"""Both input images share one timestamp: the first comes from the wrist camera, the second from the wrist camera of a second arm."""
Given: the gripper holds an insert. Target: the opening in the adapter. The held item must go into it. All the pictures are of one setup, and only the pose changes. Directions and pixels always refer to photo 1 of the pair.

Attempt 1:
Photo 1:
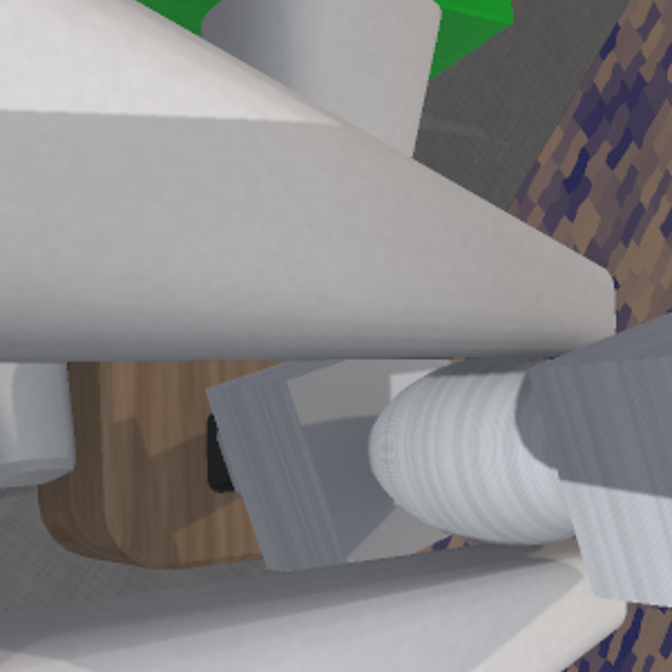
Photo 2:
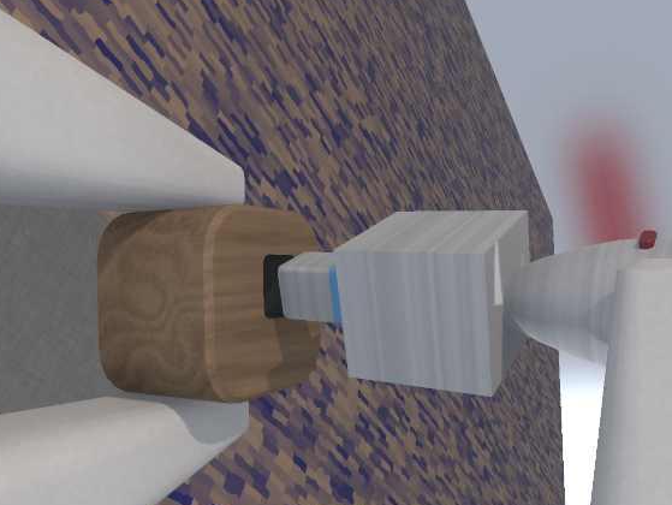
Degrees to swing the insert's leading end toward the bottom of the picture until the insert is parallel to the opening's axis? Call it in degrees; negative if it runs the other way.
-1
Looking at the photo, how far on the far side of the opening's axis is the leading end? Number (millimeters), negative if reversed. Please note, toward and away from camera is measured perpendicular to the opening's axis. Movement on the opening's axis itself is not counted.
0
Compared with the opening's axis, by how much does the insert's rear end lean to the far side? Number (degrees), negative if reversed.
-3
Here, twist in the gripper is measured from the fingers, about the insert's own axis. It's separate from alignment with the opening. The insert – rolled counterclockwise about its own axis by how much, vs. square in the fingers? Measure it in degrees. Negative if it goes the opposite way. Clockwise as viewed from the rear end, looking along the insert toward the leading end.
17
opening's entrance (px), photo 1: (245,450)
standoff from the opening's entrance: 2 mm

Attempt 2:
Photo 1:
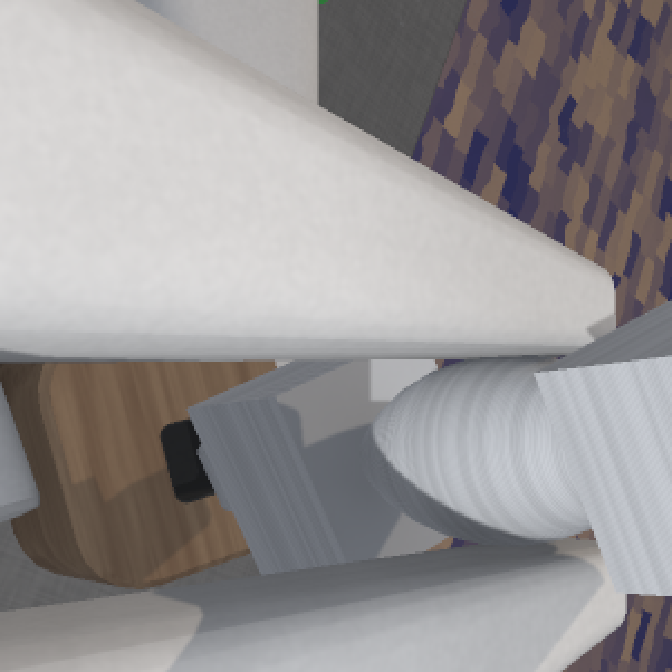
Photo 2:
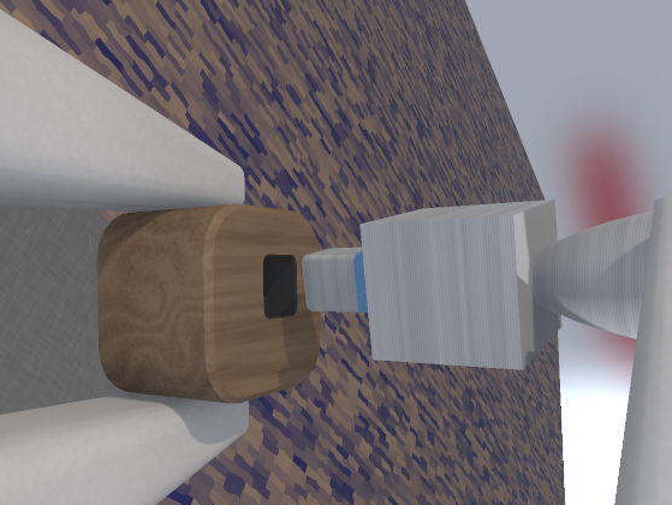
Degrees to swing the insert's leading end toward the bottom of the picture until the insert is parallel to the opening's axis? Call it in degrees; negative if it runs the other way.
-2
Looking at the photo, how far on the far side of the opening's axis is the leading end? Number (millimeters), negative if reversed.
1
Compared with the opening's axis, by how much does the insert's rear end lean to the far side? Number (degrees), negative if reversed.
-1
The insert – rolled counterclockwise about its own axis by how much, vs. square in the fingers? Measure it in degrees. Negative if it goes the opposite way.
21
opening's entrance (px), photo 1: (206,455)
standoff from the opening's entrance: 5 mm

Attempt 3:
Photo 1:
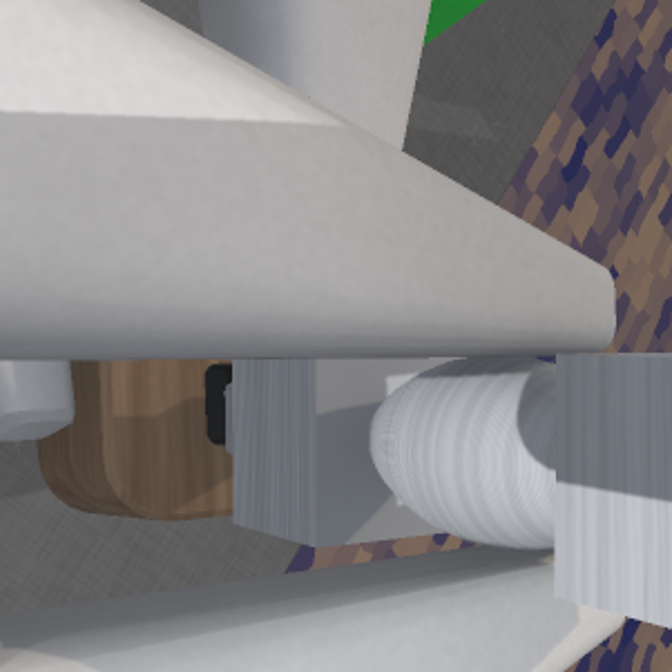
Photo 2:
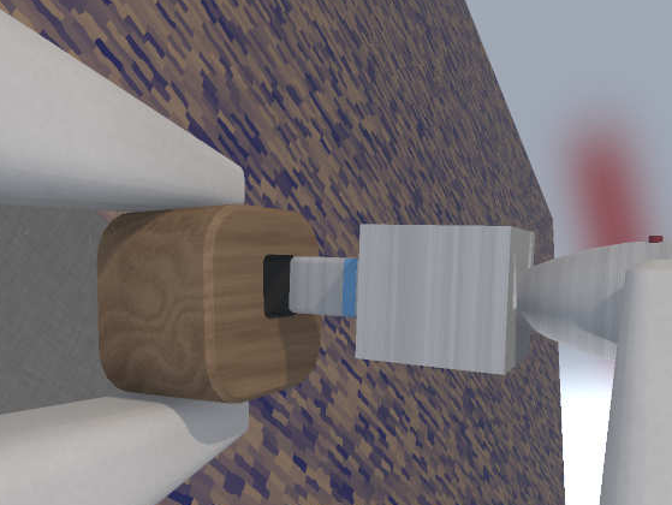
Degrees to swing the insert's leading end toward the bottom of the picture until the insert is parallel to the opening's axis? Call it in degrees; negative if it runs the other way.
4
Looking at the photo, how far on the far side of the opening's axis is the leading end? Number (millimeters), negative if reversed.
0
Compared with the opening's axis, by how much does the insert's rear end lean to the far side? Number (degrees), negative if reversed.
-3
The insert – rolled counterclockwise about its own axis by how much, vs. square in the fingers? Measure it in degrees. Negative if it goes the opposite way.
0
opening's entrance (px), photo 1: (244,403)
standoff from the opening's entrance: 3 mm

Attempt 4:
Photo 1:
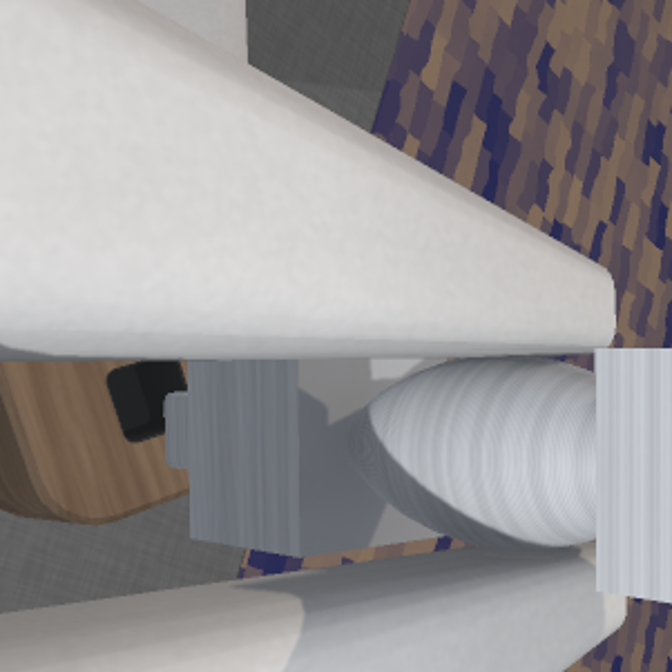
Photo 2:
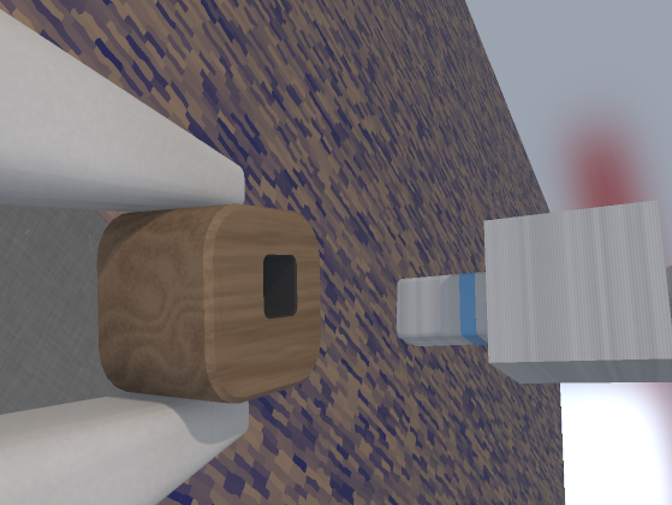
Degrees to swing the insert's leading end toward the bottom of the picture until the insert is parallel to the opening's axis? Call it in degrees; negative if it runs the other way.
3
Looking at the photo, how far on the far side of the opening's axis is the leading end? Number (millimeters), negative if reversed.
-3
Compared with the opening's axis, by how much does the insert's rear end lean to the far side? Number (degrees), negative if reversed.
5
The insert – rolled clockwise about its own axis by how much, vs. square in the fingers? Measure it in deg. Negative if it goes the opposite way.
0
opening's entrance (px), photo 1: (152,397)
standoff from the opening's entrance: 18 mm

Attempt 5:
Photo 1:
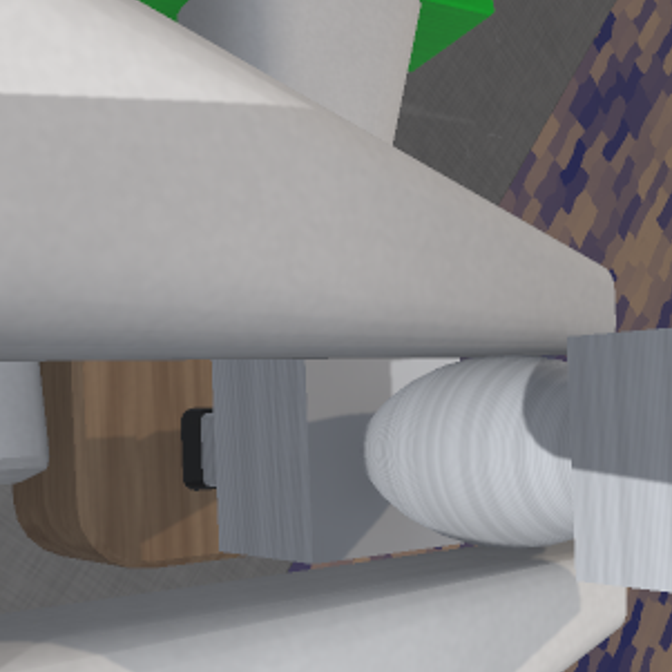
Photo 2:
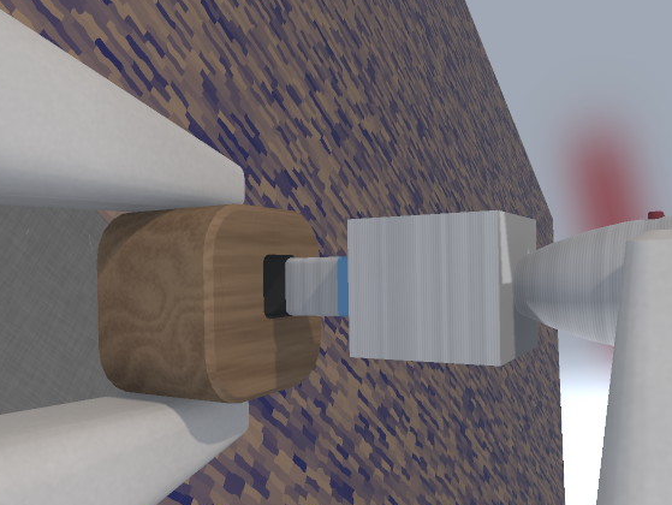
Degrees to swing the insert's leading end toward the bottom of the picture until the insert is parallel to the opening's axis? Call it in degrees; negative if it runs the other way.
0
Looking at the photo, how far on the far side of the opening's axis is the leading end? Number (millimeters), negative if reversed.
0
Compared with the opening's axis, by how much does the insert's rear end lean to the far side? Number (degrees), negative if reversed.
0
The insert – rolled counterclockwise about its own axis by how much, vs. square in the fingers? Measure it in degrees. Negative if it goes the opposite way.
0
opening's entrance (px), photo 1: (221,447)
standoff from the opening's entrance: 3 mm
